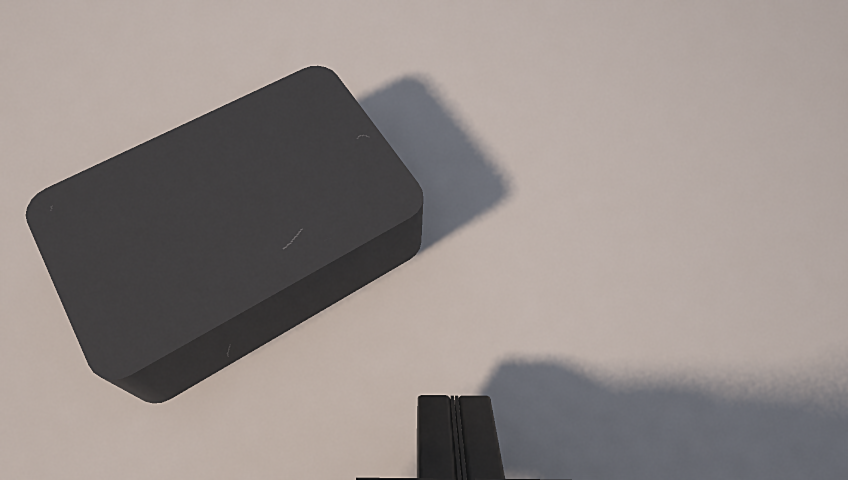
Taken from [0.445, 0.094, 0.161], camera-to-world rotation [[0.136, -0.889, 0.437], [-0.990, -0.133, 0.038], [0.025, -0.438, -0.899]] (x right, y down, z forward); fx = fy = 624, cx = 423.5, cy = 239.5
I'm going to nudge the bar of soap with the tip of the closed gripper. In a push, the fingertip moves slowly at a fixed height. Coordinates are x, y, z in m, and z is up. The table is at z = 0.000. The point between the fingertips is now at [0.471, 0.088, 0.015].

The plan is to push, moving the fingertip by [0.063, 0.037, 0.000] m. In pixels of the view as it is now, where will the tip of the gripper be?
[346, 168]

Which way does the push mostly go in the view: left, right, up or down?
up

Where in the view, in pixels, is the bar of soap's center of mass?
[240, 226]

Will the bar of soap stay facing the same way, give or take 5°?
No
